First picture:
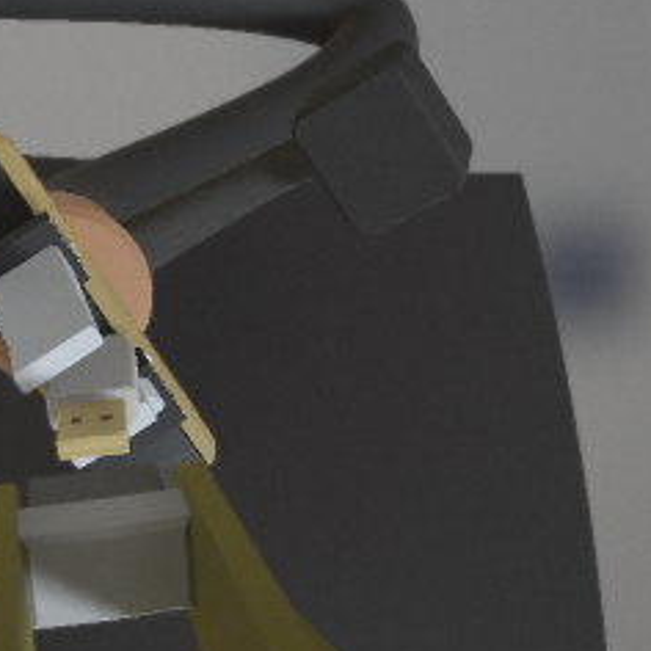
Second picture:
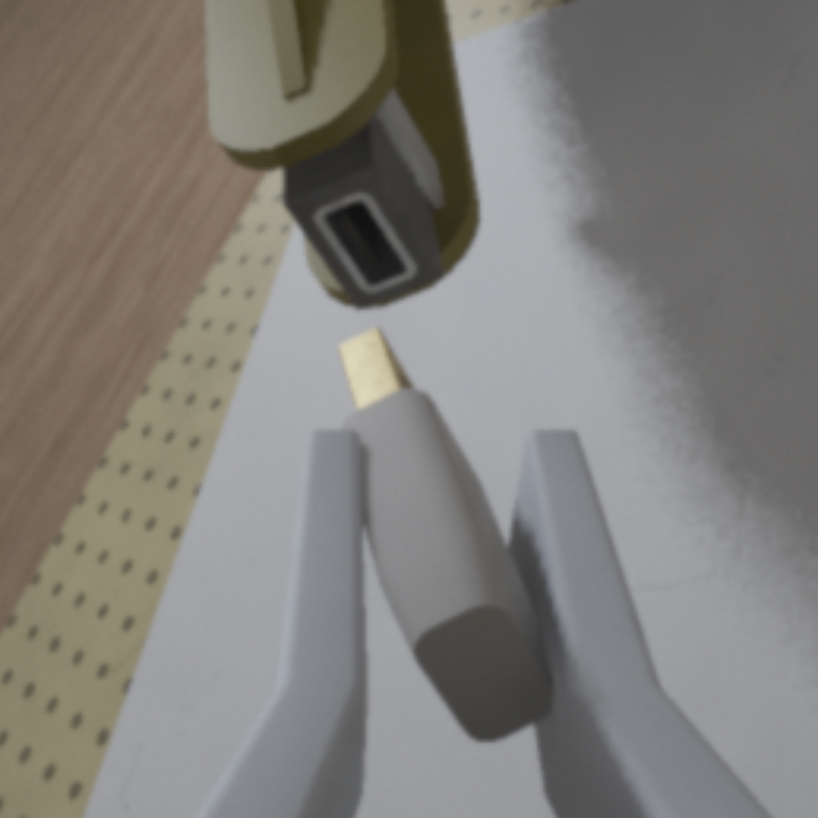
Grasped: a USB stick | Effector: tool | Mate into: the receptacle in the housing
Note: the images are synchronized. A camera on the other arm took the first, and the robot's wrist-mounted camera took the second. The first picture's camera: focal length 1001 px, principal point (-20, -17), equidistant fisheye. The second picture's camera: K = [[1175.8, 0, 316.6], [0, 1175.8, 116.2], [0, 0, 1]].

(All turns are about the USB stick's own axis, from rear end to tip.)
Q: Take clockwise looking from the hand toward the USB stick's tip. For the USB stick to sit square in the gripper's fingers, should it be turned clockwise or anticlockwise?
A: clockwise

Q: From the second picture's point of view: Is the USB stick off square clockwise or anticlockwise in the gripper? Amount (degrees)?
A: 26° anticlockwise

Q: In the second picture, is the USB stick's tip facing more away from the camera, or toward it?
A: away

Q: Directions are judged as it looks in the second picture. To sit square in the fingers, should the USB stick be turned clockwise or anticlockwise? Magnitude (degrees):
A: 26° clockwise

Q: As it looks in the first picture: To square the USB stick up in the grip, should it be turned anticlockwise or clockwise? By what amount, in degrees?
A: 26° anticlockwise
